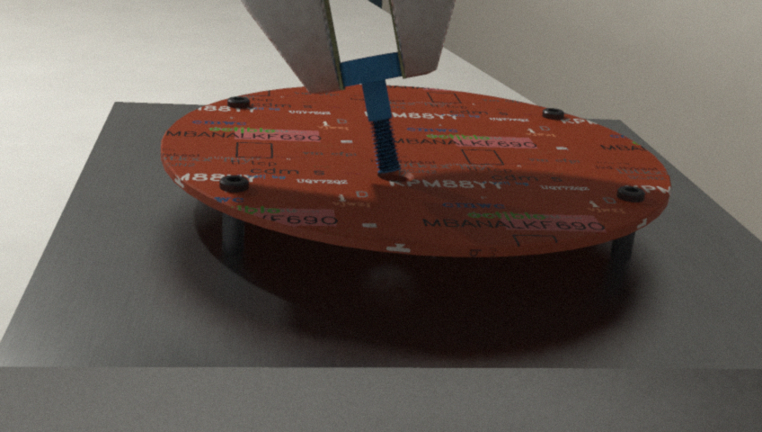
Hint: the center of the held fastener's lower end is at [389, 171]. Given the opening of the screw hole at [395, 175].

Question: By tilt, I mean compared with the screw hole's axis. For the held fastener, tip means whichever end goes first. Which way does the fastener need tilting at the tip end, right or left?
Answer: Left

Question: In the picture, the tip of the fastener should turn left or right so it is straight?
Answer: left

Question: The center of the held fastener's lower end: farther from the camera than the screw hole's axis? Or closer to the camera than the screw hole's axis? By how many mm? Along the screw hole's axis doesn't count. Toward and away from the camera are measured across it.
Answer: 0 mm

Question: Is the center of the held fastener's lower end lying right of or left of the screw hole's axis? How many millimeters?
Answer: left, 2 mm

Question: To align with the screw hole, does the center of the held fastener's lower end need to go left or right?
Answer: right

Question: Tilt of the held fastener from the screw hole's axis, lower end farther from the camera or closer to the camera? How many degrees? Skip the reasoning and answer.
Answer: closer, 13 degrees

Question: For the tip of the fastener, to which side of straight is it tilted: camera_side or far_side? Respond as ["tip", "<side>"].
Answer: ["tip", "camera_side"]
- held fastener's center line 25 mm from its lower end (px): [370, 68]
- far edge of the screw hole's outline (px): [396, 171]
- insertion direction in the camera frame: [-0.07, 0.93, 0.36]
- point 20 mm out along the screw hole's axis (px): [402, 95]
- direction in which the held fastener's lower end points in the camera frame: [0.18, 0.98, 0.13]
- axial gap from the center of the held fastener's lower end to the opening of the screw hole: 1 mm
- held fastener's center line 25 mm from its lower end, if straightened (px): [397, 69]
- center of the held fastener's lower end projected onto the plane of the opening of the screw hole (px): [389, 175]
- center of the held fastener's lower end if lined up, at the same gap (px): [396, 171]
